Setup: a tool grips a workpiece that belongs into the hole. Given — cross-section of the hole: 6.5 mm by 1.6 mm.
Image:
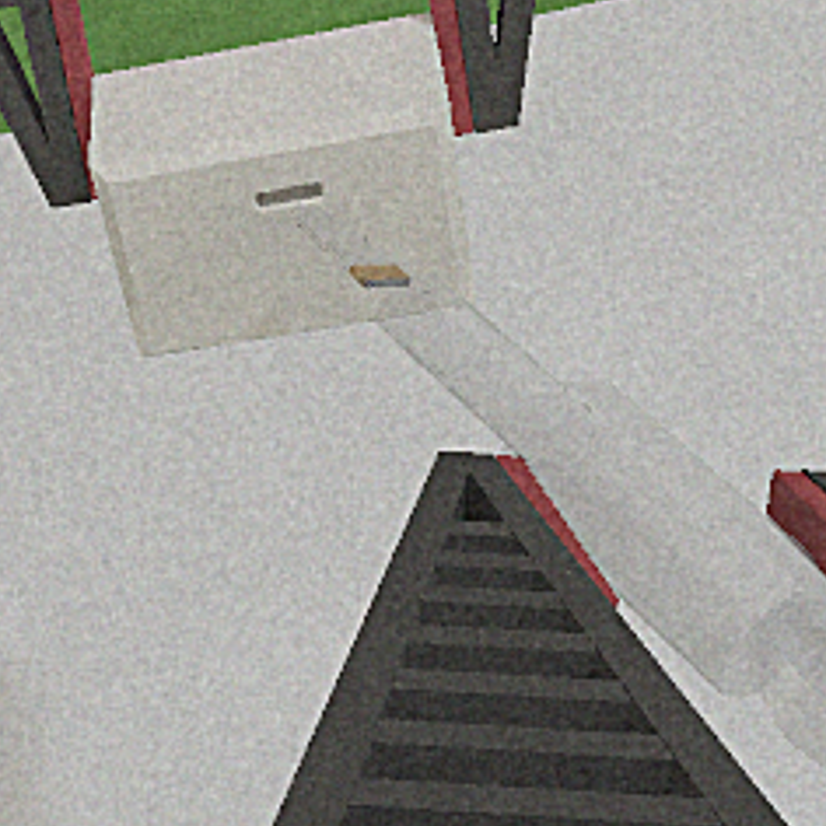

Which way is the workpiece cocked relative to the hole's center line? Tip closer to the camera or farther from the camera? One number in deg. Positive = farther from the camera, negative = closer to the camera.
-9
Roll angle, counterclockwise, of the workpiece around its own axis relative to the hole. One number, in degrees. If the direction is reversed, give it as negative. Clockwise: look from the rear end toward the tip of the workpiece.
-33
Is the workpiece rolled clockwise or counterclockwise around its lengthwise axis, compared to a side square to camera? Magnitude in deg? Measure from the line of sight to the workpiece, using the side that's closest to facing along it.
Counterclockwise, 30°
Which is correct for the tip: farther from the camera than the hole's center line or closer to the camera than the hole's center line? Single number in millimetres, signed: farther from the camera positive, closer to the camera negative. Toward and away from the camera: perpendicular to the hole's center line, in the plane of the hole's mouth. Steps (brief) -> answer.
Tip at (304, 207), hole at (289, 197)
Gap along the axis ≈ 4.0 mm
Pushed straight in, it lands at (302, 184)
Its miss has a component of 10.8 px closer to the camera
Scale that way ≈ 8.67 px/mm
Offset = 10.8 / 8.67 = 1.2 mm
Answer: -1.2
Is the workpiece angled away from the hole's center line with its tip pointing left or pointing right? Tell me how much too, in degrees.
Left, 32°
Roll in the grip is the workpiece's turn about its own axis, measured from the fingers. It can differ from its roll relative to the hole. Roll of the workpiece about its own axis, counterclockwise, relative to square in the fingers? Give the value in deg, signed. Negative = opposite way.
-19
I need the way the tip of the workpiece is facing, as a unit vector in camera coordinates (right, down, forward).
[-0.49, -0.58, 0.65]
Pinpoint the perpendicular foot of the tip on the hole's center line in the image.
(291, 219)
